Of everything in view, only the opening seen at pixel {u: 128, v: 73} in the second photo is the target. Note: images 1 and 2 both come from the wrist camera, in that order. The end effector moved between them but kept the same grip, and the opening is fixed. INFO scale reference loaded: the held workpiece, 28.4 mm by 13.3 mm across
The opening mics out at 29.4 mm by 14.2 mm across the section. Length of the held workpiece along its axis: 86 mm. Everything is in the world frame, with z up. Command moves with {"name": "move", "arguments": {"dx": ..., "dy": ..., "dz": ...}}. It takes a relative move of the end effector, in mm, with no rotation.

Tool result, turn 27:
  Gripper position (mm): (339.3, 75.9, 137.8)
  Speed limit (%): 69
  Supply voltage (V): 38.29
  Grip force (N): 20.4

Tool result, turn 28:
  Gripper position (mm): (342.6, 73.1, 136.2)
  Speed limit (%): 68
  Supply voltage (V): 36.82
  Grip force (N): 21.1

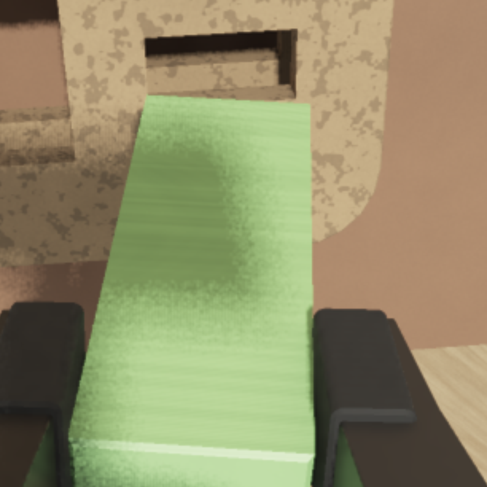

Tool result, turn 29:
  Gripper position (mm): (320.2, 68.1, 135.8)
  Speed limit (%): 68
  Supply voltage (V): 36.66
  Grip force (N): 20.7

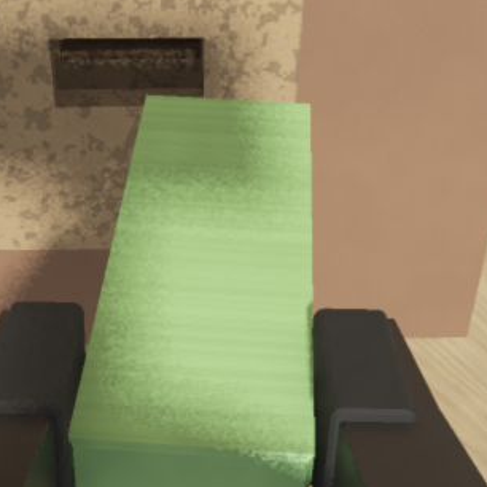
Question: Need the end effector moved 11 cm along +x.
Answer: {"name": "move", "arguments": {"dx": 110.0, "dy": 0.0, "dz": 0.0}}

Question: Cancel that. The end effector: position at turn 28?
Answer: (342.6, 73.1, 136.2)

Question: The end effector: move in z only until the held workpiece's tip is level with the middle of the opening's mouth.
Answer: {"name": "move", "arguments": {"dx": 0.0, "dy": 0.0, "dz": -22.7}}
